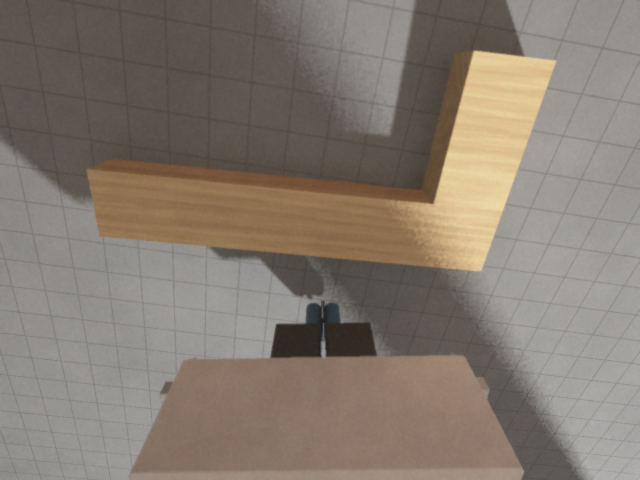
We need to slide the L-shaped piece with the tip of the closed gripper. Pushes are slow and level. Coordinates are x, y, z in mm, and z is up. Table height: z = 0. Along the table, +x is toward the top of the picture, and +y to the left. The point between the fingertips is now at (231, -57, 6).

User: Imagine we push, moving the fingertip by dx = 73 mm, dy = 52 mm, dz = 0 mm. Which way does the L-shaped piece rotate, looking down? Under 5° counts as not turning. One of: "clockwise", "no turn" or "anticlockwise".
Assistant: clockwise

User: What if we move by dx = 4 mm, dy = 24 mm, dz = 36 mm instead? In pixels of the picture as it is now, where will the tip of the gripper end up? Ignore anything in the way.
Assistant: (257, 361)
